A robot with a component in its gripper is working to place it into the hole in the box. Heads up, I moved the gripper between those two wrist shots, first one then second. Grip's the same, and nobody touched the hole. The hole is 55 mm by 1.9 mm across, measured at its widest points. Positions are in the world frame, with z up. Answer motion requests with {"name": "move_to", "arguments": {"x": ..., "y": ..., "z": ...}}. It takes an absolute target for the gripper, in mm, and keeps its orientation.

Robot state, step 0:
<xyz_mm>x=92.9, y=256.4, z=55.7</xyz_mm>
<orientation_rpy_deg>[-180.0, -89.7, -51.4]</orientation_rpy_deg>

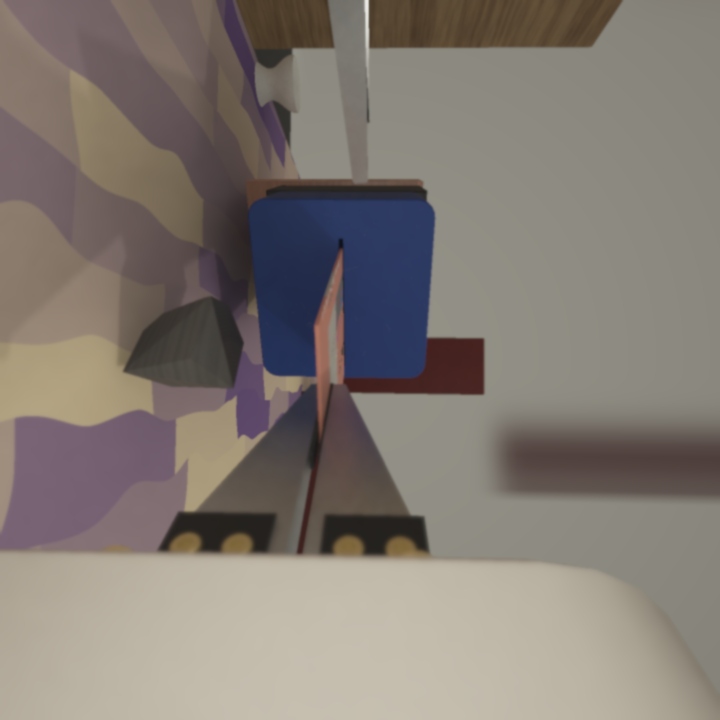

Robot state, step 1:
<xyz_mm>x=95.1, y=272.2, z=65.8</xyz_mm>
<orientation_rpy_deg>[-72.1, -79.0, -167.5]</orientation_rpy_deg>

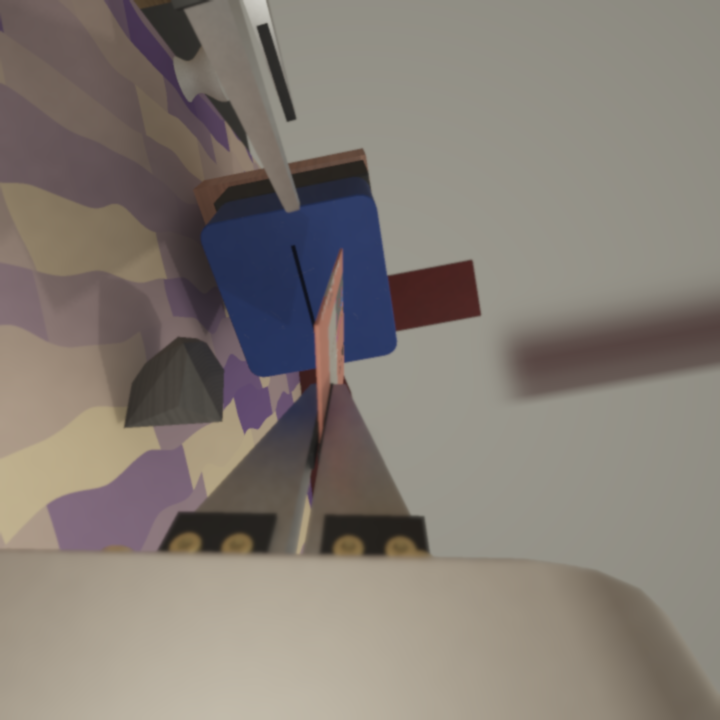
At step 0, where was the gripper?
x=92.9, y=256.4, z=55.7
